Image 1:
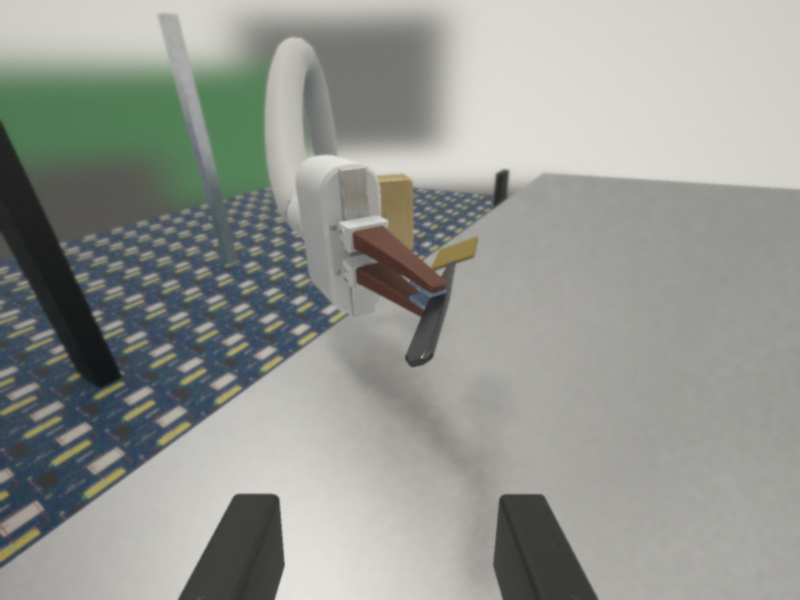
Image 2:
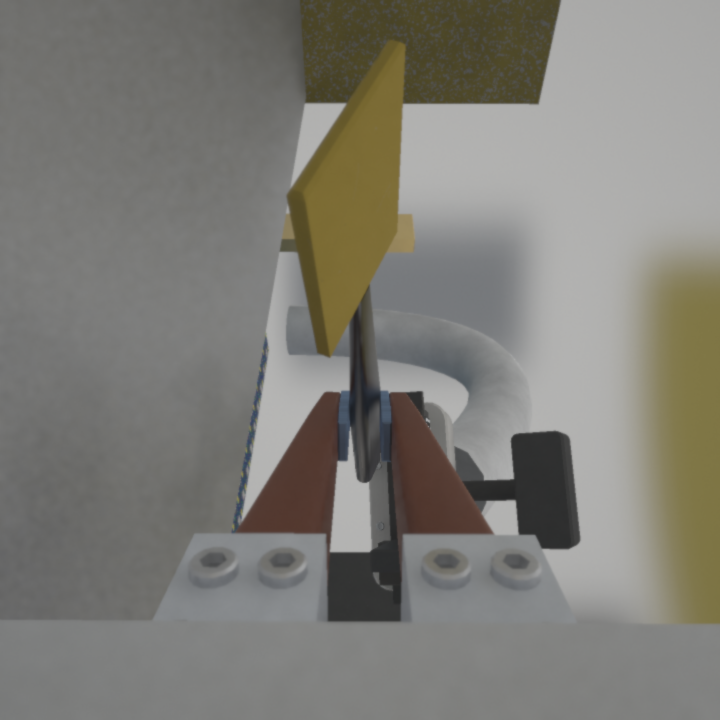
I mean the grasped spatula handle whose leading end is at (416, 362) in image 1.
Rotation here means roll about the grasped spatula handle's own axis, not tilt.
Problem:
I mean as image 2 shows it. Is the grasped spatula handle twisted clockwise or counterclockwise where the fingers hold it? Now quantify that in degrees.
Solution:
24 deg clockwise
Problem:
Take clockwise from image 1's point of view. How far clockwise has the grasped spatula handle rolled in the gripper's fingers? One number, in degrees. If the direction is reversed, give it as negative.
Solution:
-24
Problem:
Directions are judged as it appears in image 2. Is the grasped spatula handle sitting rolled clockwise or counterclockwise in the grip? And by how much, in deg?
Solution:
24 deg clockwise
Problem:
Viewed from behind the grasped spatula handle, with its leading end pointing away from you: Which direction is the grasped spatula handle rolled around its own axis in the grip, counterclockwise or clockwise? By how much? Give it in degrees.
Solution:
24 deg clockwise
